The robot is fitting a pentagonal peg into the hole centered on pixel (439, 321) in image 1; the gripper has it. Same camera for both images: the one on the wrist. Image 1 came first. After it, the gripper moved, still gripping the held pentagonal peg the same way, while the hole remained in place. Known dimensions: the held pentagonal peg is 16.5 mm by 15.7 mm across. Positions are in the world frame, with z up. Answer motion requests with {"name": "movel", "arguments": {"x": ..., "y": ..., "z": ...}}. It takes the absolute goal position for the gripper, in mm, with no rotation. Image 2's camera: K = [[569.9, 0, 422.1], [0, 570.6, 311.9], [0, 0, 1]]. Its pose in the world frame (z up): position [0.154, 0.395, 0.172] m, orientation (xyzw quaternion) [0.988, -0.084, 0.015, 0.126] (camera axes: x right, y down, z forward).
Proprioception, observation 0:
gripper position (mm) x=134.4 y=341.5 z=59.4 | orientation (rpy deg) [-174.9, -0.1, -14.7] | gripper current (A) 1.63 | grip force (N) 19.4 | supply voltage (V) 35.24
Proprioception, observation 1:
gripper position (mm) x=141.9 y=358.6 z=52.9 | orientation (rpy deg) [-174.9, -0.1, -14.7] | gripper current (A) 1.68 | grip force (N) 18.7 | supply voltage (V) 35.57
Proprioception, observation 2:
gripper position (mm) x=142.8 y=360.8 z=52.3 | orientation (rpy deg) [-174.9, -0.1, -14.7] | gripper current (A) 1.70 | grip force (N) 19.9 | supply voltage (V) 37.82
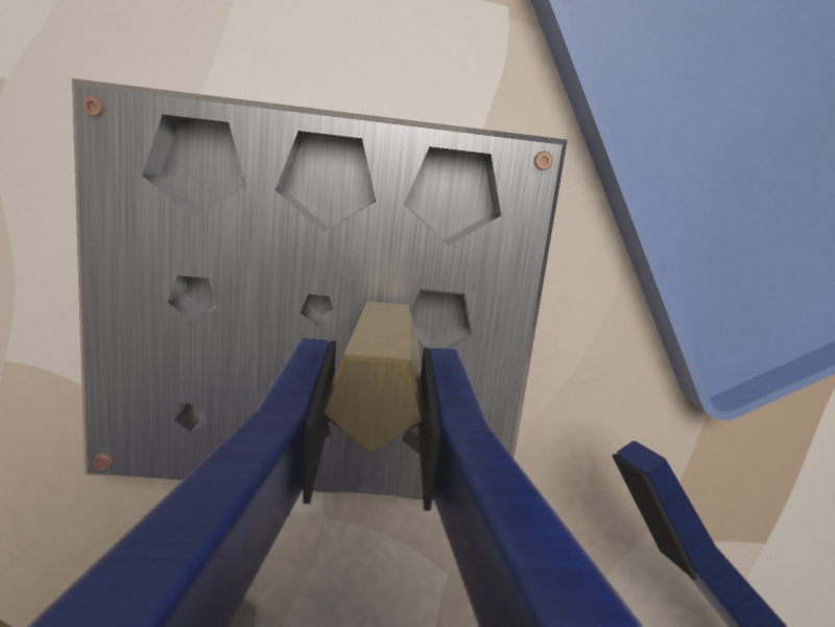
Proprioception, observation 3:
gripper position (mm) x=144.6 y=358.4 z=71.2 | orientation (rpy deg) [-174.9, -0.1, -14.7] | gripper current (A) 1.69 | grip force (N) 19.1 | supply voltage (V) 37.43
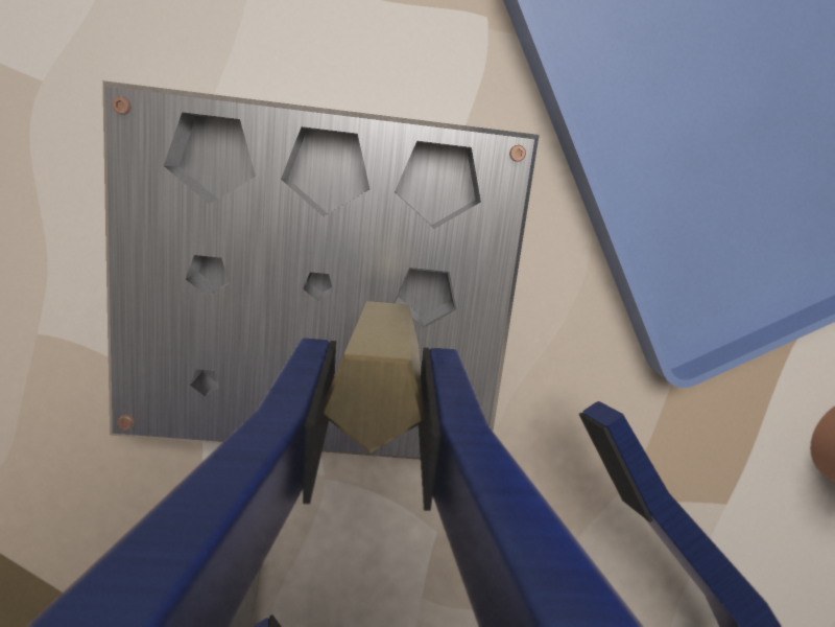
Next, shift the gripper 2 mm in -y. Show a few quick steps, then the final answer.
Now at x=144.6 y=358.4 z=71.2
Move by x=0.0 y=-2.0 z=0.0
x: 144.6 + 0.0 = 144.6
y: 358.4 - 2.0 = 356.4
z: 71.2 + 0.0 = 71.2
Answer: {"name": "movel", "arguments": {"x": 144.6, "y": 356.4, "z": 71.2}}

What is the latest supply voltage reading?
37.43 V
